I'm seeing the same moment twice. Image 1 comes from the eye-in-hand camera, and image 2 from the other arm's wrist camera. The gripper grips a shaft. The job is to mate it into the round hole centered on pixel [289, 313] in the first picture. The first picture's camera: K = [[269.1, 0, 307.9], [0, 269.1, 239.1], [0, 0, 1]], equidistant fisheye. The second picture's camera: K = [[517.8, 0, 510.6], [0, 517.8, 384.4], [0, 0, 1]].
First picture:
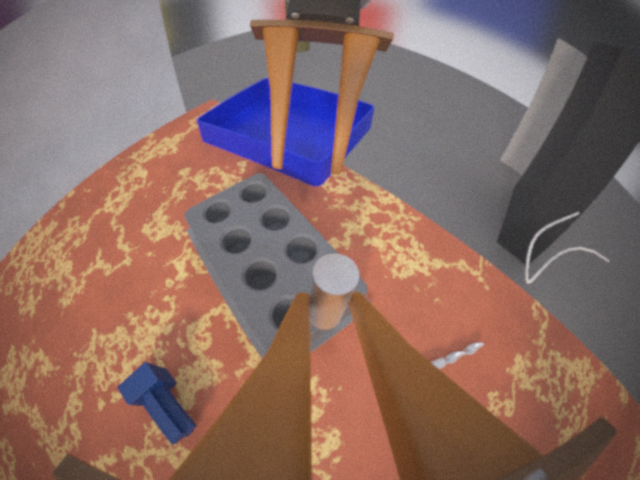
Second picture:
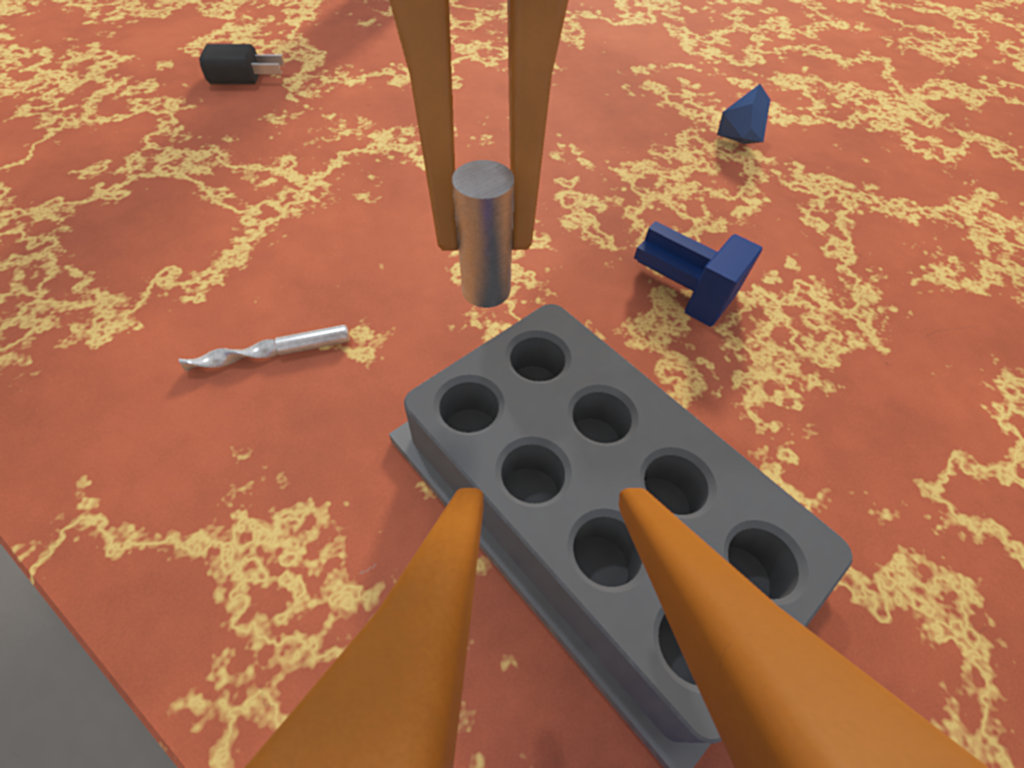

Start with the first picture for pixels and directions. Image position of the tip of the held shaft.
[324, 313]
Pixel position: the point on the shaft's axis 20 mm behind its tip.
[329, 298]
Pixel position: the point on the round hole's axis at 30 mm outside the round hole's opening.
[286, 295]
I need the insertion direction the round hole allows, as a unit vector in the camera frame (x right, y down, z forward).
[-0.01, 0.56, 0.83]
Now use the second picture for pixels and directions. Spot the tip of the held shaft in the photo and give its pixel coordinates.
[486, 289]
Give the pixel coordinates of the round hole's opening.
[538, 355]
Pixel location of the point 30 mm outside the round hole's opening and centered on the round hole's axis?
[546, 300]
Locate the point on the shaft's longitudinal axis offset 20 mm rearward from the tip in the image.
[485, 244]
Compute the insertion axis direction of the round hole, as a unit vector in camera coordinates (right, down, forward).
[-0.05, 0.56, 0.83]
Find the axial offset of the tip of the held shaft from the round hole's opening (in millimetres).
27.4
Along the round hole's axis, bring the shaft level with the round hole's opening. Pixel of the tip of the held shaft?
[485, 339]
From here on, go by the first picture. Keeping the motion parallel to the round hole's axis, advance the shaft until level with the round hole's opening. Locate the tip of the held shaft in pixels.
[321, 327]
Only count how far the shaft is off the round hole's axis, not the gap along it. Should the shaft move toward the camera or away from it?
away
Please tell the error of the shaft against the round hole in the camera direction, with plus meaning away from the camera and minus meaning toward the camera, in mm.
-8.5 mm
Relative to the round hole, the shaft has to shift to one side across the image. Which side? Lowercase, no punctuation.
left
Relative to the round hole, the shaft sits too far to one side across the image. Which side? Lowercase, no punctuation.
right
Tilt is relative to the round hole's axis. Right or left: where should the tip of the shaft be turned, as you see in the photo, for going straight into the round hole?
right
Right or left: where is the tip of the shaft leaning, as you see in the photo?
left
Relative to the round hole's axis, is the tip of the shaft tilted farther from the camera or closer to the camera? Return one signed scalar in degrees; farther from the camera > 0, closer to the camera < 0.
-2
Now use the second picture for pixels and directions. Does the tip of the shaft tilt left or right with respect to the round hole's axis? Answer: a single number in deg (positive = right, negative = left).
1
